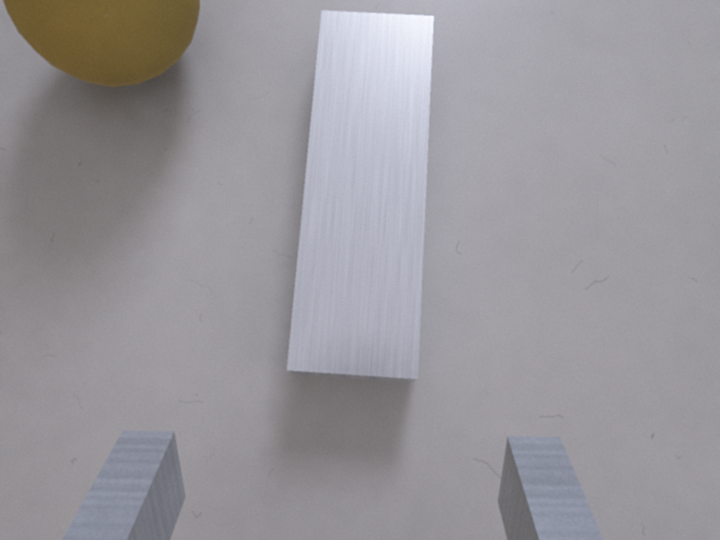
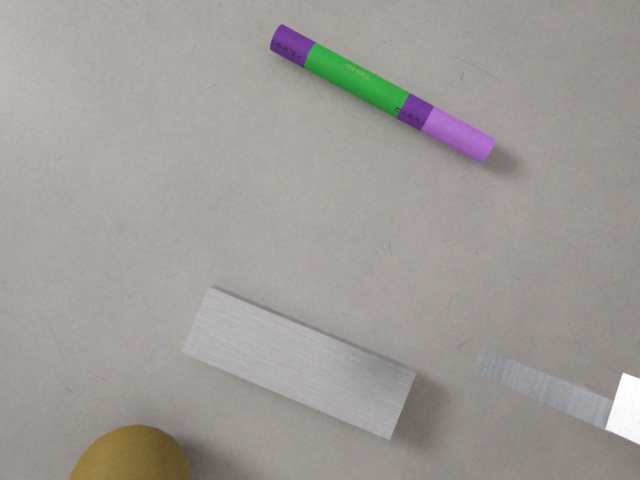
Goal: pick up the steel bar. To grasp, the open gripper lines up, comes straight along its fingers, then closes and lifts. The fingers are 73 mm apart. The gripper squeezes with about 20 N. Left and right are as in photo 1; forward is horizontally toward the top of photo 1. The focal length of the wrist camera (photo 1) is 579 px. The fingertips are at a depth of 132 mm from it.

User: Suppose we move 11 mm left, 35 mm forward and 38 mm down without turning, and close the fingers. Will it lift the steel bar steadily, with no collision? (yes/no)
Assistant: no

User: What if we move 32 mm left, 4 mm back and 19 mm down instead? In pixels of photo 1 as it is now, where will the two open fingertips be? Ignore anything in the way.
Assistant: [80, 469] and [360, 473]
